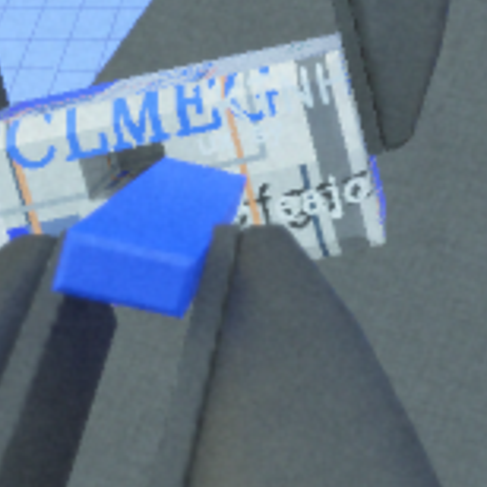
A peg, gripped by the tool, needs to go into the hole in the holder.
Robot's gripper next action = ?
Swing the peg's tail end 3 deg to the left and 6 deg toward the bottom of the picture, pivoting on its tip. Roll it 27 deg anticlockwise, as seen from its tail end. Move the peg 8.9 mm to the left and 1.2 mm toward the bottom of the picture. Then guide it straight in.

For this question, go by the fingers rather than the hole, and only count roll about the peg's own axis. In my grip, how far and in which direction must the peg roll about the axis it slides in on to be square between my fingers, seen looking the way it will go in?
17° counterclockwise
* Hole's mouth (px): (126, 171)
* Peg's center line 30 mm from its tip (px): (150, 245)
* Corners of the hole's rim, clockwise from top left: (77, 158), (162, 140), (174, 184), (90, 202)
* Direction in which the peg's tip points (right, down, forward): [-0.16, -0.07, 0.98]
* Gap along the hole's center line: 11.0 mm
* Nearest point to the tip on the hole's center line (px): (98, 200)
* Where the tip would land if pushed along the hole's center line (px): (220, 157)
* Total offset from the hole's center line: 9.0 mm
